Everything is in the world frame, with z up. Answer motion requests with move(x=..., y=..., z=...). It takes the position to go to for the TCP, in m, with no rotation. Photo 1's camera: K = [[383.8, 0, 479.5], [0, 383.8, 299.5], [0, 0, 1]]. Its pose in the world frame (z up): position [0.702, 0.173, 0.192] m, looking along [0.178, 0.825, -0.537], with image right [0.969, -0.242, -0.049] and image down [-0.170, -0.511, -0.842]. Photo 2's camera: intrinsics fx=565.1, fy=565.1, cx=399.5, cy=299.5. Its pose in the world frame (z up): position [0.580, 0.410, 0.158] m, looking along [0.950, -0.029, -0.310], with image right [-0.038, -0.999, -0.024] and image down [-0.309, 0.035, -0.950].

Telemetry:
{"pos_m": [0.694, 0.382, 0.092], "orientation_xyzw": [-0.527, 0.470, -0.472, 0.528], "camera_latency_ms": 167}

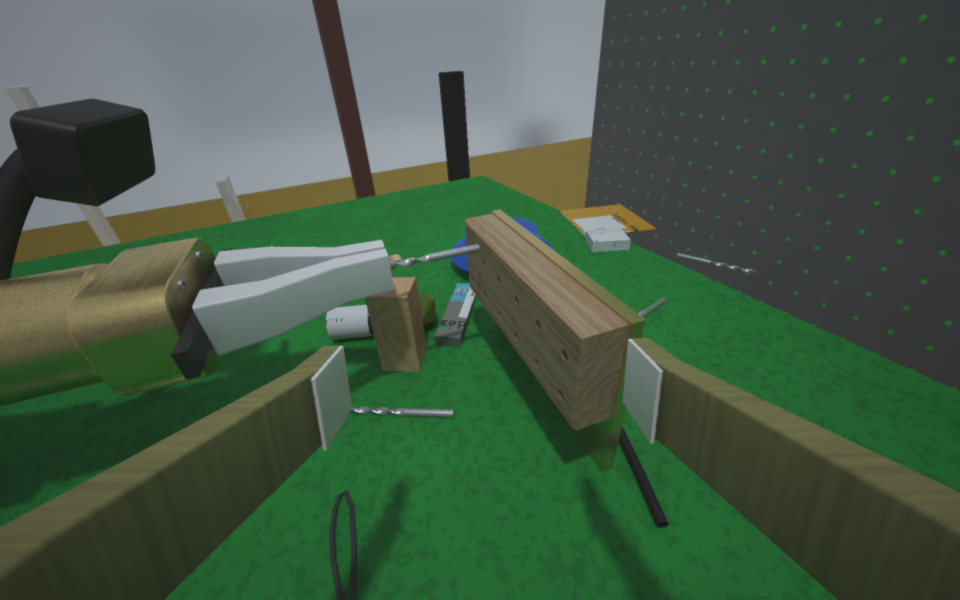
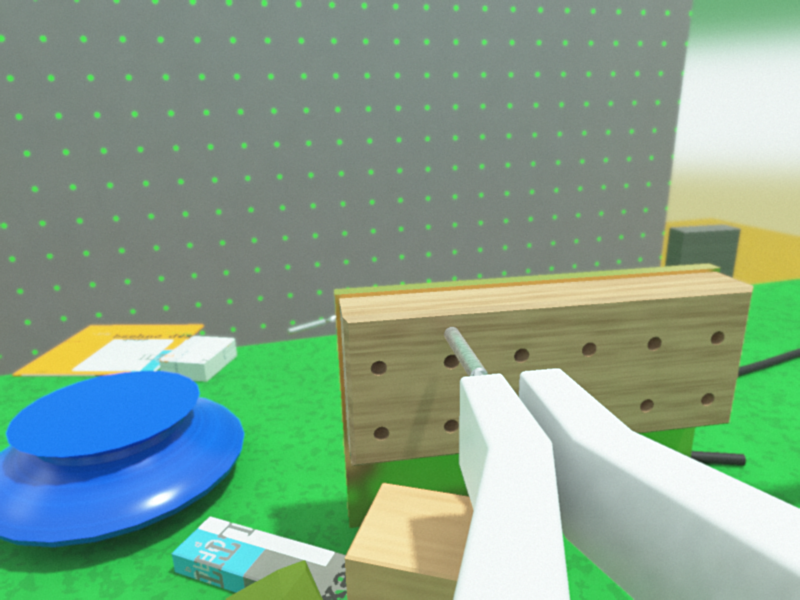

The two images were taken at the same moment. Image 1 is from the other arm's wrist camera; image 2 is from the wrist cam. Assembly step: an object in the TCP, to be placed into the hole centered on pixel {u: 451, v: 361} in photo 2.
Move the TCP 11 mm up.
move(x=0.694, y=0.382, z=0.103)

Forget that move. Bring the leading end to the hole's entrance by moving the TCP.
move(x=0.696, y=0.382, z=0.081)
